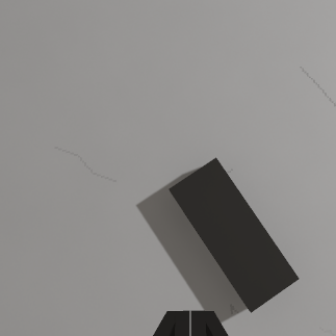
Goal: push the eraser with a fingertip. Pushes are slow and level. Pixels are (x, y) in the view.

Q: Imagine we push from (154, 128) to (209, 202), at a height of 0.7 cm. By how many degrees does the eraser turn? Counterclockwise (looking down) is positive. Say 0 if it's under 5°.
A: 0
